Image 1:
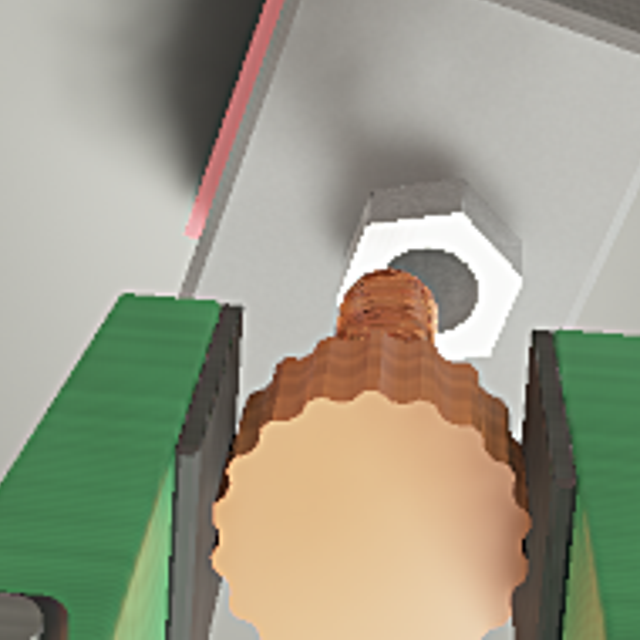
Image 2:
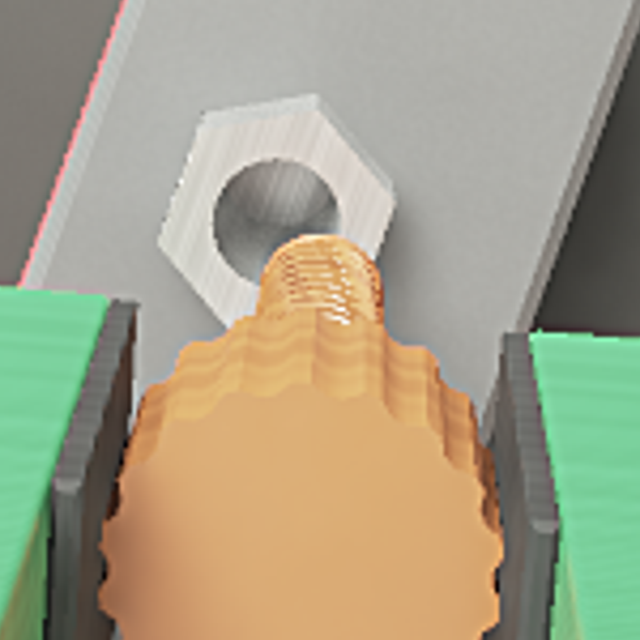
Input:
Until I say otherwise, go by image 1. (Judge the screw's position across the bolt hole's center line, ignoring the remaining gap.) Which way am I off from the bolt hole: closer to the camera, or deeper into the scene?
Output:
Closer to the camera.
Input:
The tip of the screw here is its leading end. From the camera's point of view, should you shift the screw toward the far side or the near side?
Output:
The far side
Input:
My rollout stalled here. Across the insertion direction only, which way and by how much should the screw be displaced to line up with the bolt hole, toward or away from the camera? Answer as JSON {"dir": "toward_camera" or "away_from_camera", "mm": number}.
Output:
{"dir": "away_from_camera", "mm": 3}
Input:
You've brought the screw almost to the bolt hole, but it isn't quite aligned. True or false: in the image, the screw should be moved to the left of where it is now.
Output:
False
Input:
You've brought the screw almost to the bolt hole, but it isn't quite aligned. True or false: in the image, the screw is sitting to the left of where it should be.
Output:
True
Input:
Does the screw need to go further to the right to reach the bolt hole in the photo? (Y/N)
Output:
Y
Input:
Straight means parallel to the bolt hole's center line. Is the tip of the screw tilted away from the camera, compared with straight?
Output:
Yes
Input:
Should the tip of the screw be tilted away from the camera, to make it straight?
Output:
No
